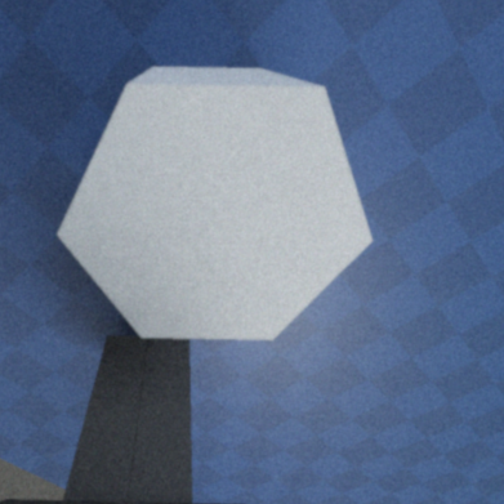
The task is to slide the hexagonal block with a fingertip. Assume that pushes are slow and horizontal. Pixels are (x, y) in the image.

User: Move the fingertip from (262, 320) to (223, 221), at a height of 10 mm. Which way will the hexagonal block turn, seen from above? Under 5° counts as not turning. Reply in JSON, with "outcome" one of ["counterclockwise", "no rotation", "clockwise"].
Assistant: {"outcome": "no rotation"}
